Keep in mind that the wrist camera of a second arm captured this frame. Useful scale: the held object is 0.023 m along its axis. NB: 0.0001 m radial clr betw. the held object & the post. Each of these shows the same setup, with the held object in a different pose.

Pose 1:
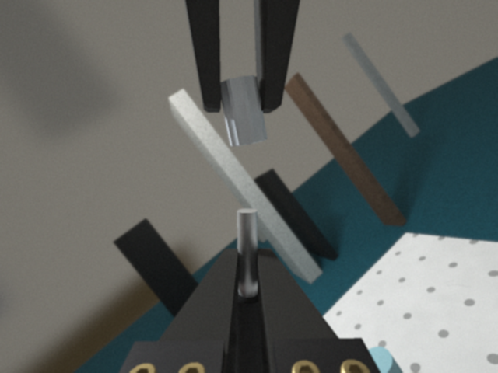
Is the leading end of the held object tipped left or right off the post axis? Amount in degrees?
10° right
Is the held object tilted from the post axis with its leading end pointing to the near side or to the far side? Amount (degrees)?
7° to the far side
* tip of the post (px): (247, 210)
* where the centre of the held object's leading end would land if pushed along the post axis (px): (249, 213)

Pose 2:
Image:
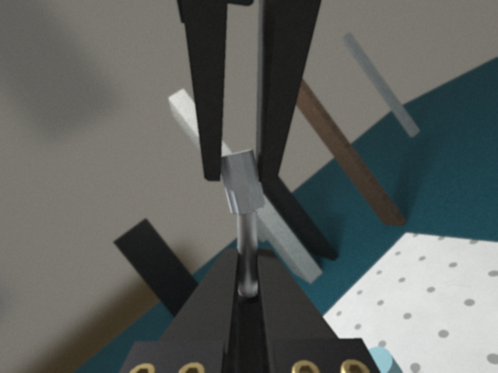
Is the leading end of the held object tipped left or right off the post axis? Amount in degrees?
13° right
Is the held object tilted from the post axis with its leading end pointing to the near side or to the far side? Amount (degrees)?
2° to the far side
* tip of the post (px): (247, 210)
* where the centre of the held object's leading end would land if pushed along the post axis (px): (248, 212)

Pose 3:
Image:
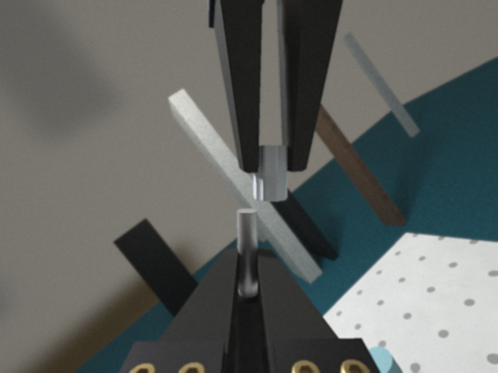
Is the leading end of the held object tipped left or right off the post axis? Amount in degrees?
0°
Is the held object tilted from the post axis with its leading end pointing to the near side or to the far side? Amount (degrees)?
0°
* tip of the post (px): (247, 210)
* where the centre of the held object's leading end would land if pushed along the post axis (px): (270, 207)

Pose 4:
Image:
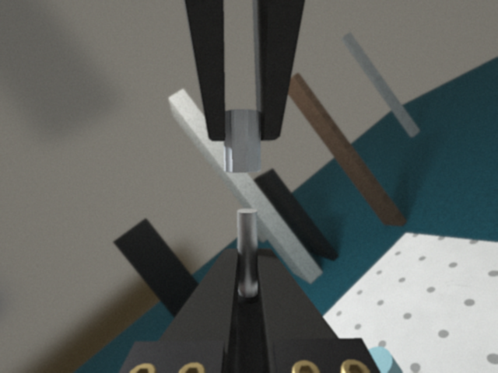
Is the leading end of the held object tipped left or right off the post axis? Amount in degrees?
0°
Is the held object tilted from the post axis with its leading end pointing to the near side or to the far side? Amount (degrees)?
0°
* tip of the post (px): (247, 210)
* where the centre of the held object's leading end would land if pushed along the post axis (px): (243, 212)

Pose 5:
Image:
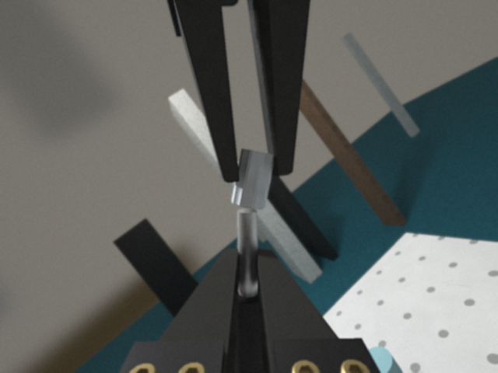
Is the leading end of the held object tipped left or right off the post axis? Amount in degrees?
12° left
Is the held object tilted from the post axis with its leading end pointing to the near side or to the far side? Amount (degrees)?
2° to the near side
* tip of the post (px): (247, 210)
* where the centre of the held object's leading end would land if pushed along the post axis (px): (248, 209)

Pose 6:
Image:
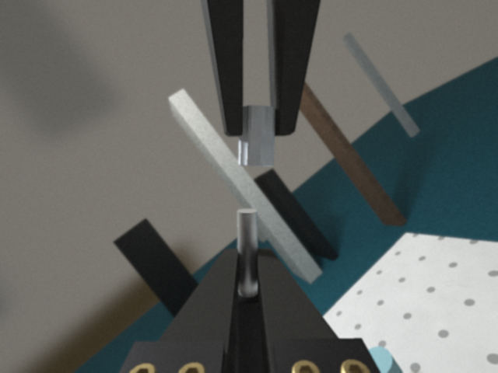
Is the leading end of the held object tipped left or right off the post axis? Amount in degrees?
2° left
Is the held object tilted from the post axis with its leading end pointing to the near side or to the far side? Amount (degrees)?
0°
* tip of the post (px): (247, 210)
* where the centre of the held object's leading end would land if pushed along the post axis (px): (256, 210)

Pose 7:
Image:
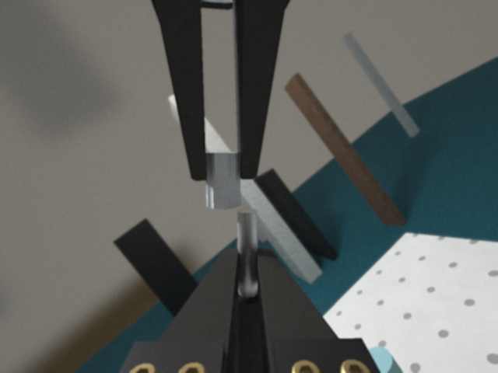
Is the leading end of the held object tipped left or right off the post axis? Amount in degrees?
0°
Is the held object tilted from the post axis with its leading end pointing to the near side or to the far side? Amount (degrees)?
0°
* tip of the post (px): (247, 210)
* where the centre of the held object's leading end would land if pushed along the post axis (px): (224, 209)
